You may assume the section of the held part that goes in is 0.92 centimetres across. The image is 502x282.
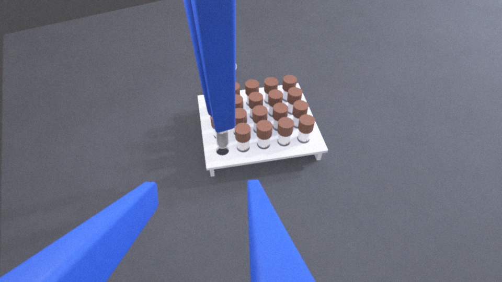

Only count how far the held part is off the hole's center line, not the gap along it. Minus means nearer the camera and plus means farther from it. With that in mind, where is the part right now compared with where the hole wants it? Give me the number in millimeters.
-3.0 mm
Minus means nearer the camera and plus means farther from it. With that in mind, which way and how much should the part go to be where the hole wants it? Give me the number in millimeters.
+3.0 mm
